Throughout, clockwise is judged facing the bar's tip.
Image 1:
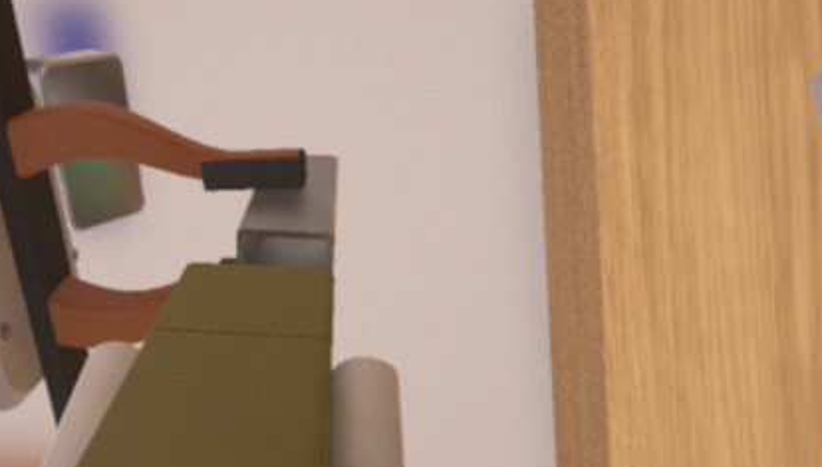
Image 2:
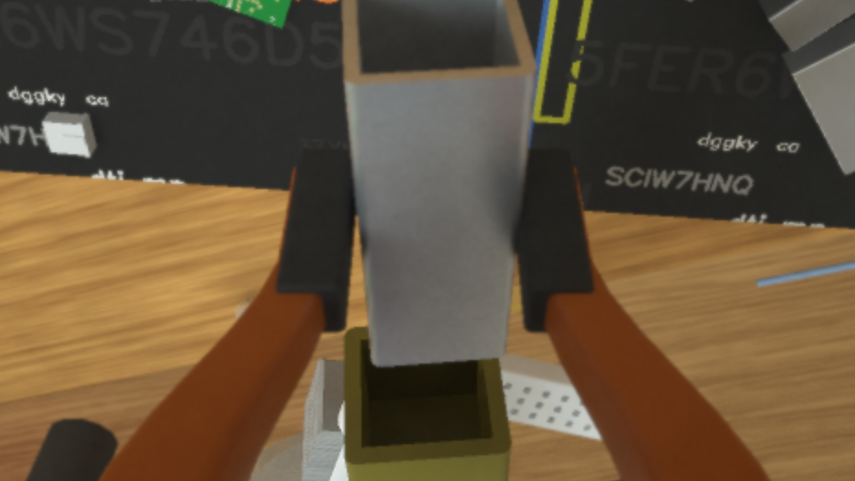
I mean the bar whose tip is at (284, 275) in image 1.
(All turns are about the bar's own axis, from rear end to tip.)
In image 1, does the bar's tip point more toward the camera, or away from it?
toward

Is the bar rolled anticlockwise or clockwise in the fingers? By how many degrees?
clockwise, 5°

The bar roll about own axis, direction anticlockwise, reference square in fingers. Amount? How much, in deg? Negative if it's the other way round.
-5
